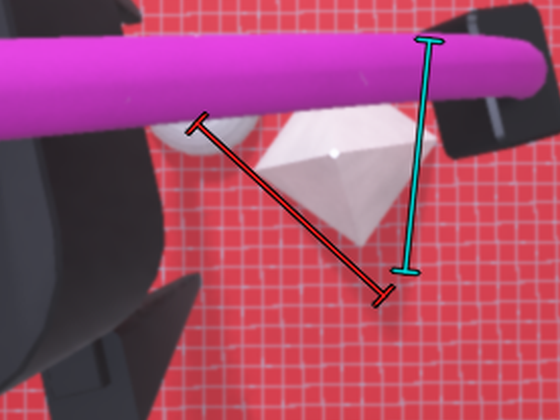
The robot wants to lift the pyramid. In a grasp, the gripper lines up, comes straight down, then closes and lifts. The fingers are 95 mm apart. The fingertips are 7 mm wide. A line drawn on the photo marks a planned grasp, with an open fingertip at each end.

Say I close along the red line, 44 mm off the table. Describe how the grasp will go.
The fingers miss it, and close on air.
